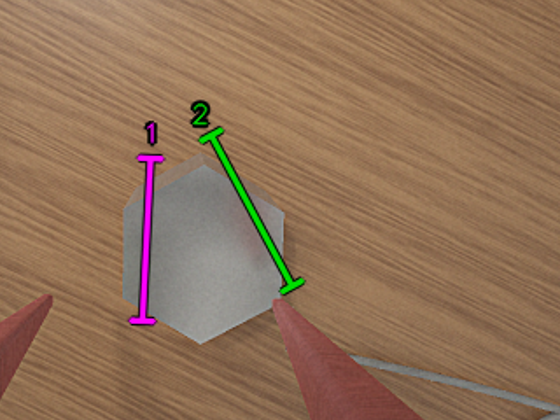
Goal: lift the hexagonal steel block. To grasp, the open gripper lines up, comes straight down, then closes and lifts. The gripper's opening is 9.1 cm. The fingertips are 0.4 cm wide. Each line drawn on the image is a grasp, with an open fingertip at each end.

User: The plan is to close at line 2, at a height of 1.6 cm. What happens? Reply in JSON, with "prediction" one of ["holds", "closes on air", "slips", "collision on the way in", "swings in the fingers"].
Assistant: {"prediction": "slips"}
